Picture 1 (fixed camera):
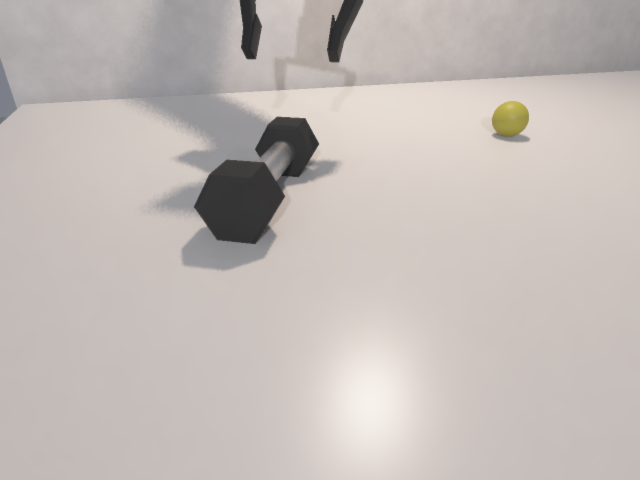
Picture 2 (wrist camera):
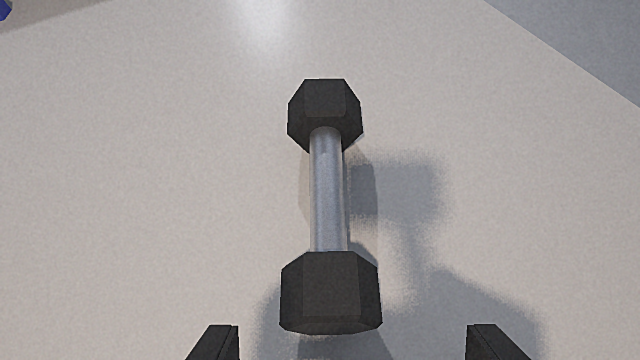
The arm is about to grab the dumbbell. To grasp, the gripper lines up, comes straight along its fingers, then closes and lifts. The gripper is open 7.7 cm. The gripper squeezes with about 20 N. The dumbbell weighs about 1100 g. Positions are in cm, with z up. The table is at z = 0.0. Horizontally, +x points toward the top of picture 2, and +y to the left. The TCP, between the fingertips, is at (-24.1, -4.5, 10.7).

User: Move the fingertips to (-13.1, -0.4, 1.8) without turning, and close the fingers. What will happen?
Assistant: A finger hits the dumbbell on the way in.

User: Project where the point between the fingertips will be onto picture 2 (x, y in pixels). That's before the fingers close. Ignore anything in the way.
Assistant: (279, 194)

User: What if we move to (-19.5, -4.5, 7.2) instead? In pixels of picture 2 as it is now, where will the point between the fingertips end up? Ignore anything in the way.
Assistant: (342, 254)

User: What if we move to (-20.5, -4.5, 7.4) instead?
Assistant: (343, 273)
